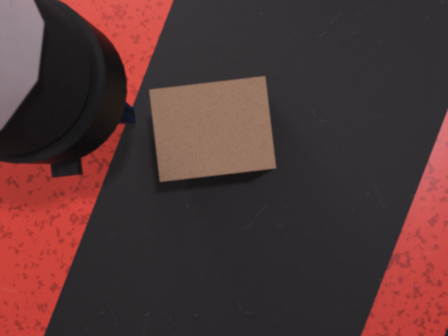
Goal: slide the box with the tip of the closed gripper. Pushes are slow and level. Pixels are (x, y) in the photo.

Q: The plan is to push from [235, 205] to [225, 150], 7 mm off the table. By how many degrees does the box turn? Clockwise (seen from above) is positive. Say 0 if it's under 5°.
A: 0
